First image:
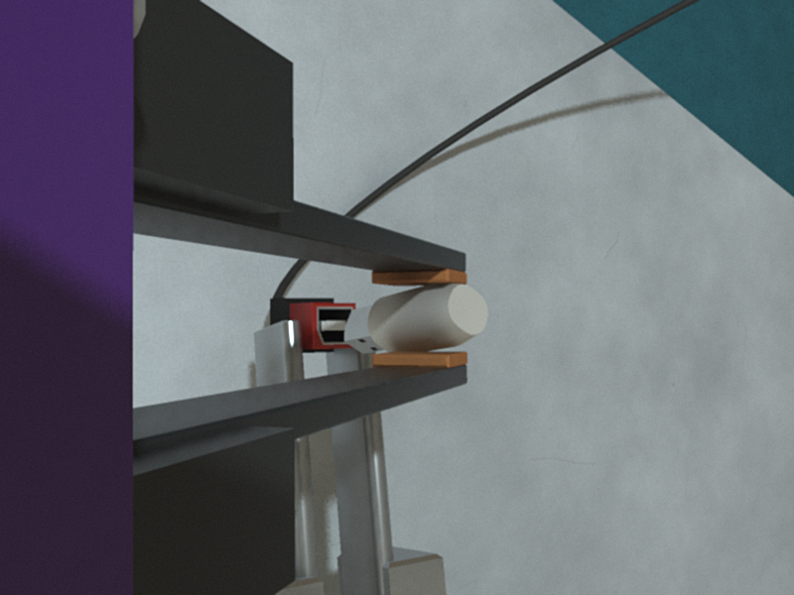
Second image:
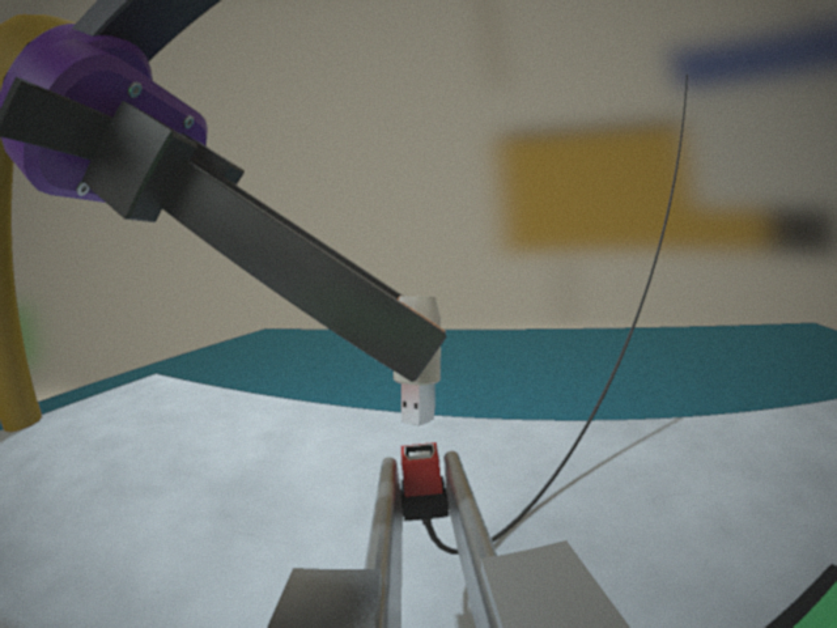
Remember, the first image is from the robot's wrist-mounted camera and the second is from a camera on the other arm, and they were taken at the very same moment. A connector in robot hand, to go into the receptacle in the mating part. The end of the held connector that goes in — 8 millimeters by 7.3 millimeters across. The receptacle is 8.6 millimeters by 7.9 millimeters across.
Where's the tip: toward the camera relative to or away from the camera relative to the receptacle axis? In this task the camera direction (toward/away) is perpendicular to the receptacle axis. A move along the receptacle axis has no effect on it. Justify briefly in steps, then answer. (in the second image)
The second image: tip at [416, 421], receptacle at [419, 451]
The first image: tip at [359, 333], receptacle at [335, 325]
Let g be the gap along the axis, d the offset away from the second image's camera, and s the offset to the right in the second image
s ≈ 0.0 mm
In the second image it looks 9.0 mm out along the axis: 0.86 g + 0.51 d = 9.0
In the first image it looks 1.7 mm across the axis (down is positive): -1.0 d - 0.02 s = 1.7
Solving: g = 11.5 mm, d = -1.7 mm
So: Toward
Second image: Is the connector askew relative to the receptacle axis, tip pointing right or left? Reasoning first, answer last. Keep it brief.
Tip at [416, 421]
30 mm back along its center line: [417, 317]
If it were straight, that would be at [406, 319]
The difference has a component of 11.5 px right
At about 3.65 px/mm, that's 11.5 / 3.65 = 3.2 mm
Its tail end leans asin(3.2 / 30) = 6° that way, so its tip points left
So: Left
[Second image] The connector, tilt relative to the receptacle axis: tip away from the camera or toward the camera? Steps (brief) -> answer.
If it were straight, the connector would be seen about 64° from end-on
It's seen about 72° from end-on
Its tail end leans 72 - 64 = 8° away from the camera, so its tip points toward the camera
So: Toward
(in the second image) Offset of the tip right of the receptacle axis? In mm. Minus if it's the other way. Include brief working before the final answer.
Tip at [416, 421], receptacle at [419, 451]
Gap along the axis ≈ 11.4 mm
Pushed straight in, it lands at [419, 454]
Its miss has a component of 0.1 px right
Scale that way ≈ 3.3 px/mm
Offset = 0.1 / 3.3 = 0.0 mm
So: 0.0
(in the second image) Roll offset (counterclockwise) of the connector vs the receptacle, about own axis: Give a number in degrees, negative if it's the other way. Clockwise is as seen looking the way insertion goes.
-31
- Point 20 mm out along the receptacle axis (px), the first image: [378, 326]
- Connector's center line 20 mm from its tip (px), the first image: [415, 321]
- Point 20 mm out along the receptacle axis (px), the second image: [413, 391]
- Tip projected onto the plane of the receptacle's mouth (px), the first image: [335, 332]
